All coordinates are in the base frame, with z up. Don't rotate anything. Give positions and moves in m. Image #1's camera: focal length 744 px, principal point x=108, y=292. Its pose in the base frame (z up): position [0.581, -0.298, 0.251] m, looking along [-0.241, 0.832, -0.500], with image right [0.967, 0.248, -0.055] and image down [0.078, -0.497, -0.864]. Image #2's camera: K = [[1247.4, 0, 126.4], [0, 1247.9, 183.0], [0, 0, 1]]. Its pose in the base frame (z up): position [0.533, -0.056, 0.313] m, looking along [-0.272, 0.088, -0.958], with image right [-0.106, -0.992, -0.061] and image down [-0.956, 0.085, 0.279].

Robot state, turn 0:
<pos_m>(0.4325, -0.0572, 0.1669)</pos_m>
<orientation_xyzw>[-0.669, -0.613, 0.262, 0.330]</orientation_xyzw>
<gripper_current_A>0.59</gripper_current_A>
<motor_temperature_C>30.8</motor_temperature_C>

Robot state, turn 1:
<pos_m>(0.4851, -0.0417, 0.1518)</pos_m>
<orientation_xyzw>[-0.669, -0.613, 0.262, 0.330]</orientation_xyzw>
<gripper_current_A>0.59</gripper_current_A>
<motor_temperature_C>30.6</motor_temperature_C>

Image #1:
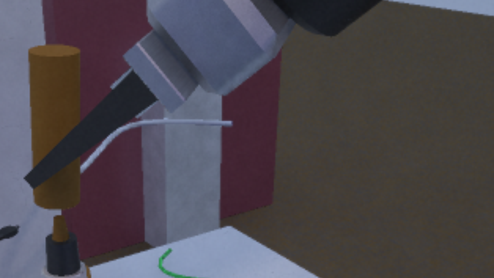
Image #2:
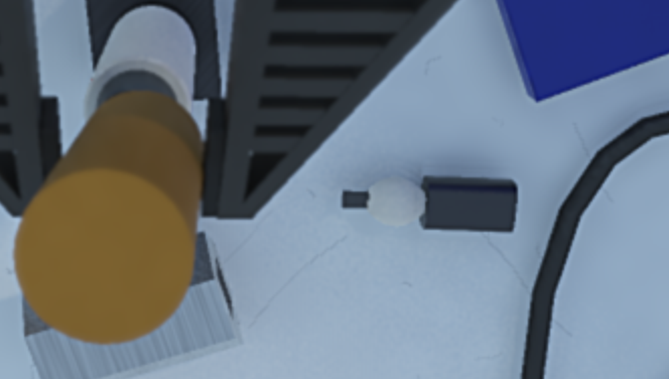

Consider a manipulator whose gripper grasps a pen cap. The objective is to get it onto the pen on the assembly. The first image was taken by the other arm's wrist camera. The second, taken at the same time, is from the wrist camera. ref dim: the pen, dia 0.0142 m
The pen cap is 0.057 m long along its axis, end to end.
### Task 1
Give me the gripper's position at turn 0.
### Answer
(0.4325, -0.0572, 0.1669)
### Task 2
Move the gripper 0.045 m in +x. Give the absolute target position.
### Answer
(0.5301, -0.0417, 0.1518)
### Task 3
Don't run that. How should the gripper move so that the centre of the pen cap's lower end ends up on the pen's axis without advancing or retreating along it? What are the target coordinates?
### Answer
(0.4844, -0.0393, 0.1518)
